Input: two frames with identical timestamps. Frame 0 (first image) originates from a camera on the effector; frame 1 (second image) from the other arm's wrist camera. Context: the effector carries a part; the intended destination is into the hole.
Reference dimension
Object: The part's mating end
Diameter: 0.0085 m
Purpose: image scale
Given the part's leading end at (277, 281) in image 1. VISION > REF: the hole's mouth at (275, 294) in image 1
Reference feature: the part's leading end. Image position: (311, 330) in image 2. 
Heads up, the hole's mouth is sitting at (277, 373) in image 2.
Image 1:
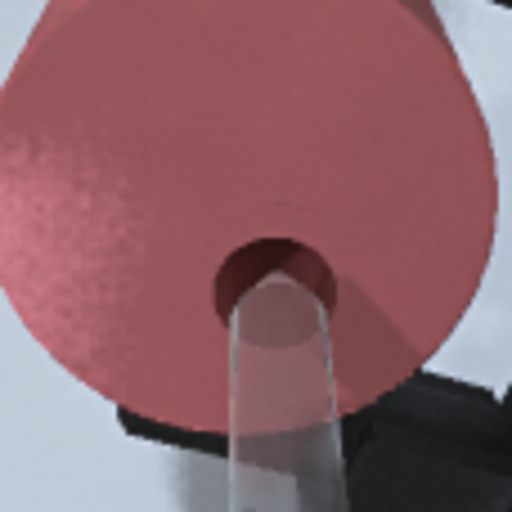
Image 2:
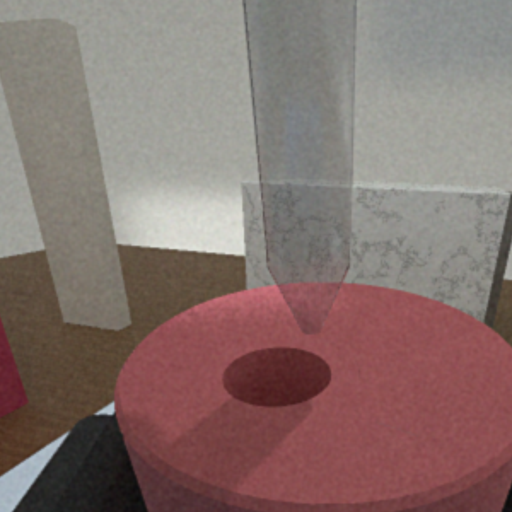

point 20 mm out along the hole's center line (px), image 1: (278, 408)
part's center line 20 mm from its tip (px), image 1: (283, 406)
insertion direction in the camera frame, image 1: [-0.03, -0.61, 0.79]
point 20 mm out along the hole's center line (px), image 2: (265, 185)
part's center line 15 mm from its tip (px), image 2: (306, 183)
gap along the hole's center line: 5 mm
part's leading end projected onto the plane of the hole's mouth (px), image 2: (311, 368)
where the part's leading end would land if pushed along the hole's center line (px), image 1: (276, 257)
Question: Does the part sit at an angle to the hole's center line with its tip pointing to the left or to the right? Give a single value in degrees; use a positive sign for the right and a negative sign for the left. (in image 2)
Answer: 1
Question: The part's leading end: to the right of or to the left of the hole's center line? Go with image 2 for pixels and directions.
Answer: right
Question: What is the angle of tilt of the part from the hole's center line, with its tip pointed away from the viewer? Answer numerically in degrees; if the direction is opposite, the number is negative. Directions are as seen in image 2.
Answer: 1
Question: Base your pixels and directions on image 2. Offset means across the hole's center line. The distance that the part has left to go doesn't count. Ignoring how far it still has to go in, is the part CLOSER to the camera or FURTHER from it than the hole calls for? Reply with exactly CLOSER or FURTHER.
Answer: FURTHER
